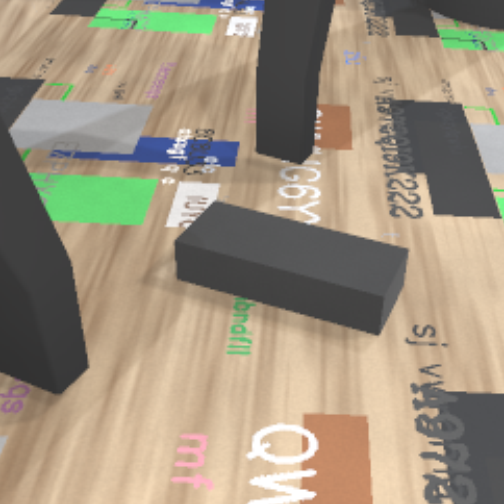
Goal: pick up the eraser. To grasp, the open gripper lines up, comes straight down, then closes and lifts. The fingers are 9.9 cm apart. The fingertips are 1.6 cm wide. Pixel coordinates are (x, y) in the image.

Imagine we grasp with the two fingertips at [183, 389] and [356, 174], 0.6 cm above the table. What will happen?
It's held firmly, and lifts cleanly.
